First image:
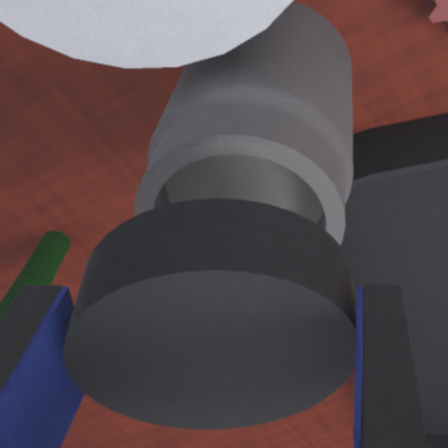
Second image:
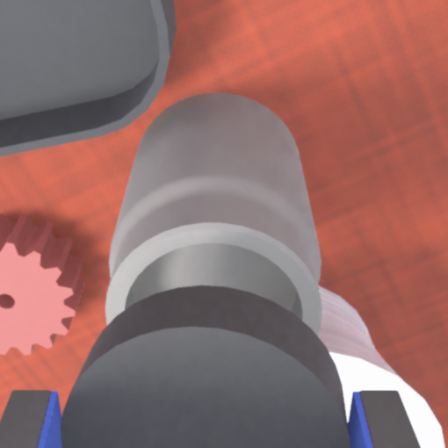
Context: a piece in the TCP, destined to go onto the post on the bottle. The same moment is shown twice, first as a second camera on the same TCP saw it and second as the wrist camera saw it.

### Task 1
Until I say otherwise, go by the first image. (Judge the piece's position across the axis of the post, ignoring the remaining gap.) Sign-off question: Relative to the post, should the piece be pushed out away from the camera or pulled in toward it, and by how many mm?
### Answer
Out away from the camera, 3.2 mm
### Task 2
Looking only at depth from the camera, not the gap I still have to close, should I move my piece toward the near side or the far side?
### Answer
Toward the far side.
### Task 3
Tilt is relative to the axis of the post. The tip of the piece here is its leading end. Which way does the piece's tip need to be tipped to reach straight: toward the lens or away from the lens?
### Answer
Away from the lens, by 7°.
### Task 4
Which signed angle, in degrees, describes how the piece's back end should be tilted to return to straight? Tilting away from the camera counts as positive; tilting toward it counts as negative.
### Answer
-7°
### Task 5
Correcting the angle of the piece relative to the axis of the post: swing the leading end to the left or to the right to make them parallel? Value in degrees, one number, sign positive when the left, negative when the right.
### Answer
-6
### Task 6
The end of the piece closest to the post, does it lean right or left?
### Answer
It leans left.
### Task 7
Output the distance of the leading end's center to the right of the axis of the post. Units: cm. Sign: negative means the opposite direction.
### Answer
-0.08
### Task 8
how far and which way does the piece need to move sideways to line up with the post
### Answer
0.8 mm right
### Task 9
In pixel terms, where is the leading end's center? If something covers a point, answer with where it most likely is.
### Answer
(222, 287)
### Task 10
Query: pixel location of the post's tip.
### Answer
(240, 225)
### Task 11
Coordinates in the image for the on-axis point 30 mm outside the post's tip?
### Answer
(217, 330)
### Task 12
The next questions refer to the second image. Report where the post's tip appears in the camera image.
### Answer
(213, 319)
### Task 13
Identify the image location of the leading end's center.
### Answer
(210, 403)
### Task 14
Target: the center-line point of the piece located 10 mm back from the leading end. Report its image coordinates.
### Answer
(205, 436)
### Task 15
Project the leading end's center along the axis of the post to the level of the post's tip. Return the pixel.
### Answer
(213, 331)
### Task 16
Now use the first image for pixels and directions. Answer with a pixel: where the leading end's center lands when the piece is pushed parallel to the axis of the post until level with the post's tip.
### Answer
(238, 213)
